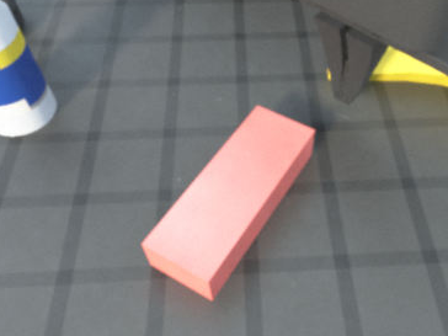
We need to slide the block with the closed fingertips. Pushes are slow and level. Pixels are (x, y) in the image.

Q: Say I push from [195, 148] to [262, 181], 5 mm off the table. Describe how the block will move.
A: It slides, and turns clockwise by about 35° (seen from above).
